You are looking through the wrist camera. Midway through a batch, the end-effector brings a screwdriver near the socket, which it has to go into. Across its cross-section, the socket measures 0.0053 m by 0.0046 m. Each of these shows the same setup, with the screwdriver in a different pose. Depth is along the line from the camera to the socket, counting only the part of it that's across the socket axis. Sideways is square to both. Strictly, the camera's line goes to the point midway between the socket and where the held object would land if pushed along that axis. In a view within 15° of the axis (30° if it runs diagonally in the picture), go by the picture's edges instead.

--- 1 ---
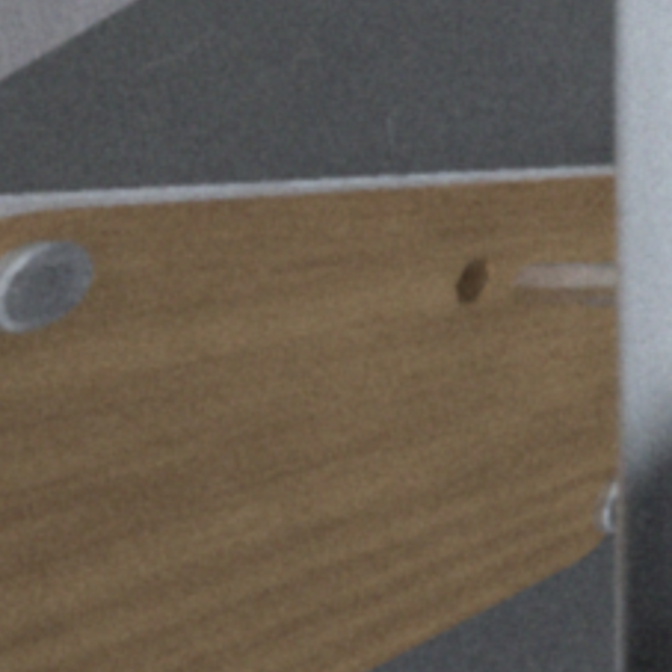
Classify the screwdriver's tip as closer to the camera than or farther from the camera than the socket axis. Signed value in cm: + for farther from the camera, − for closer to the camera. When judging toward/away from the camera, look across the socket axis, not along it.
-0.1
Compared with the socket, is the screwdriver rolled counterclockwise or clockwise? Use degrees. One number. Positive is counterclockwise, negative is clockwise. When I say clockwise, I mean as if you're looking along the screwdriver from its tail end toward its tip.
0
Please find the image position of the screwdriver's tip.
(526, 283)
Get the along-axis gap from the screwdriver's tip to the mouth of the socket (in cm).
0.7

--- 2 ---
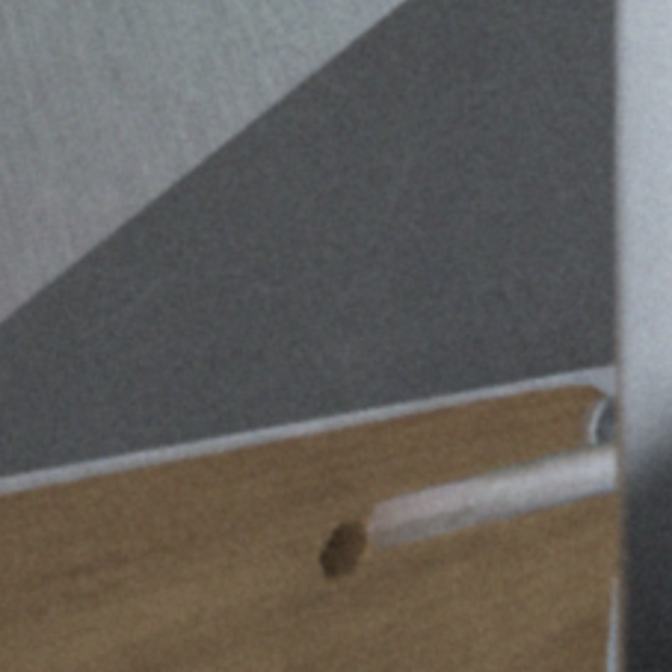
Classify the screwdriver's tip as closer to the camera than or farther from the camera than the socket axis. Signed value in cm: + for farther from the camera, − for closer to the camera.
-0.4
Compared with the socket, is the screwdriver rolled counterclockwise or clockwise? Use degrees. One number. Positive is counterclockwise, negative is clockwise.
6
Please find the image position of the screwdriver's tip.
(382, 523)
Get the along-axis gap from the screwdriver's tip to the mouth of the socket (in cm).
0.7
